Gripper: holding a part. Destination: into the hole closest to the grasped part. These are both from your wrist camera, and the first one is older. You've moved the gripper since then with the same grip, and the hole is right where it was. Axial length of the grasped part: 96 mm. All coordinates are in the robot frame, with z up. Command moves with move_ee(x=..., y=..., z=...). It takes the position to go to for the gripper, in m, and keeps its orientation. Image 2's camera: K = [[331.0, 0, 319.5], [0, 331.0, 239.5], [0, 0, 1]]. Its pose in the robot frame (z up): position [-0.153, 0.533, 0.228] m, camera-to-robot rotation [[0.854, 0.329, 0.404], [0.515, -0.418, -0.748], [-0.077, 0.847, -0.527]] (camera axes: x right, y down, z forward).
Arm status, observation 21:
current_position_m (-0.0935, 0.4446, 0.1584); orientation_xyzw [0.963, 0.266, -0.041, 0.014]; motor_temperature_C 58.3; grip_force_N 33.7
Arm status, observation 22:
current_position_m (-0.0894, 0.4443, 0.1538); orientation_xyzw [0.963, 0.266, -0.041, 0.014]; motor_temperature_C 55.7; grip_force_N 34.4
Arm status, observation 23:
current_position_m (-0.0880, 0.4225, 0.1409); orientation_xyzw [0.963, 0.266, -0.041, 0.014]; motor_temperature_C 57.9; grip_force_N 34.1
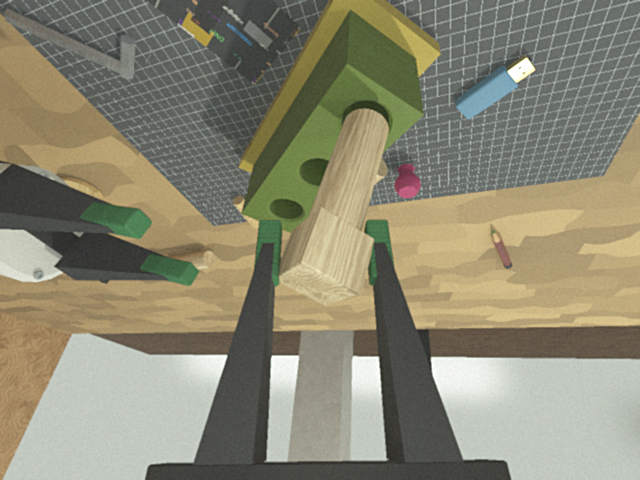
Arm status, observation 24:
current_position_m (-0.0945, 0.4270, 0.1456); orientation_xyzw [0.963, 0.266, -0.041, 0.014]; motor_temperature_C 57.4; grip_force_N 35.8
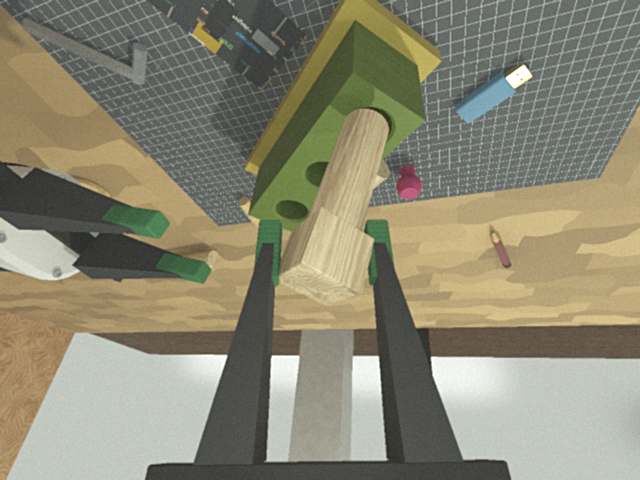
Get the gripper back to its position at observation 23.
move_ee(x=-0.0880, y=0.4225, z=0.1409)
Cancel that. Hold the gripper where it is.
move_ee(x=-0.0945, y=0.4270, z=0.1456)
